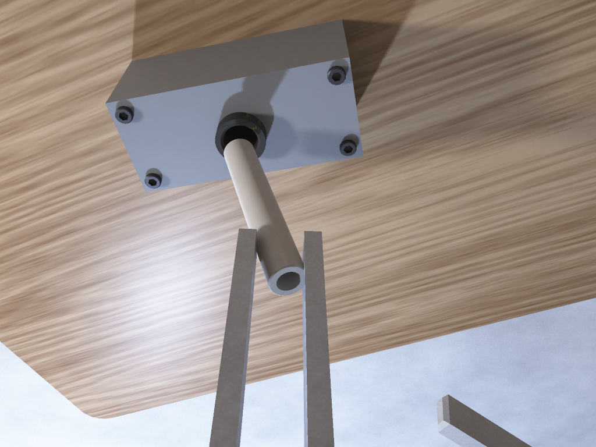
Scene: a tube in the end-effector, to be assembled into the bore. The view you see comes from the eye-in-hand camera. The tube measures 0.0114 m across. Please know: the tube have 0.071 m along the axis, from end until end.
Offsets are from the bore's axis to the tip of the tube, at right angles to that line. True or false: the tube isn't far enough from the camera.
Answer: False
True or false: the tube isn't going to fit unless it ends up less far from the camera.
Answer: True
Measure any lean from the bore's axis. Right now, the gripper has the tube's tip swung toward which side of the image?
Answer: Left
